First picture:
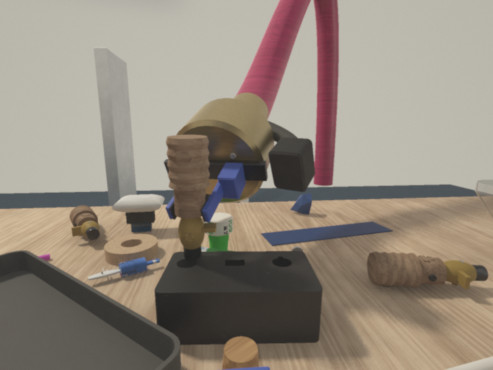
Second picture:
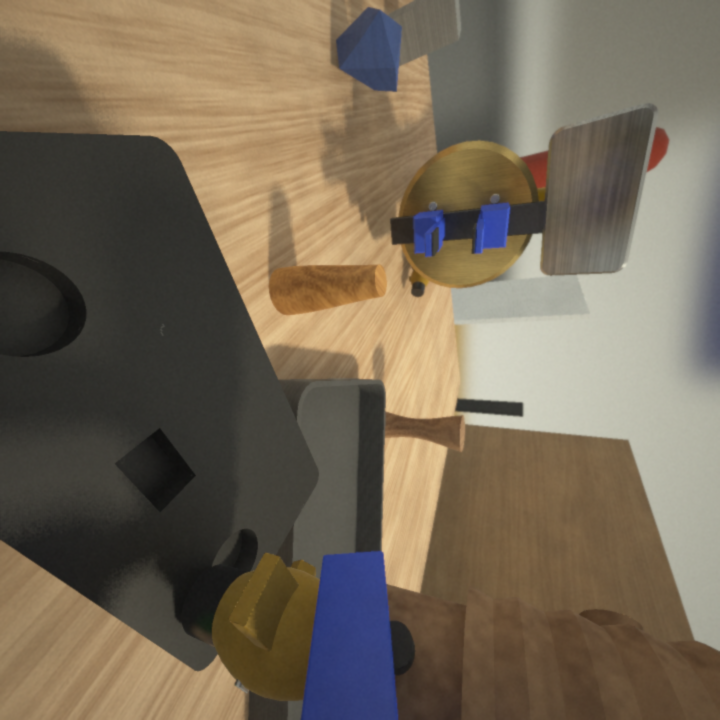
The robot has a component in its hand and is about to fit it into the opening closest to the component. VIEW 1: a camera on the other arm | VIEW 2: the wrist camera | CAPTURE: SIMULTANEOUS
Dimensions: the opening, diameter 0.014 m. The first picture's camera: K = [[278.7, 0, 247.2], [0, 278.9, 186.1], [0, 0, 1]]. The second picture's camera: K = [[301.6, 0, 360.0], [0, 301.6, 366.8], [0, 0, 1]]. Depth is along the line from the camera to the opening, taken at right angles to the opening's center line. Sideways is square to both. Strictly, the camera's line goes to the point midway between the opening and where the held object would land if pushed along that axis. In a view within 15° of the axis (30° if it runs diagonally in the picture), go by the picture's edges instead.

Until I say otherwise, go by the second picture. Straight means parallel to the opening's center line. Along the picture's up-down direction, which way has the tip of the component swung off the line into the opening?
Downward
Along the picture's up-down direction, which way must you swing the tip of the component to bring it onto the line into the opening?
Upward
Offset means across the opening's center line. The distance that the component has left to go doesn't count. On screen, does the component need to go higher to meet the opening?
Yes
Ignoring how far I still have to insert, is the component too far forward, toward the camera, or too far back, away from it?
It's too far forward.
